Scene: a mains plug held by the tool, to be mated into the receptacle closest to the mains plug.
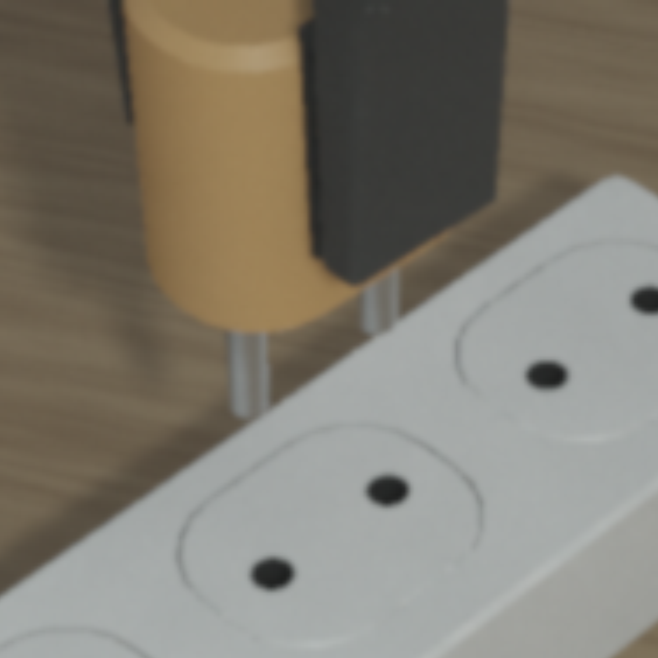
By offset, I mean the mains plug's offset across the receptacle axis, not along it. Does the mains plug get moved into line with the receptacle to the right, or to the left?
right
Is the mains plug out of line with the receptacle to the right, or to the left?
left
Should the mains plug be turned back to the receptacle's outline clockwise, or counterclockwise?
counterclockwise
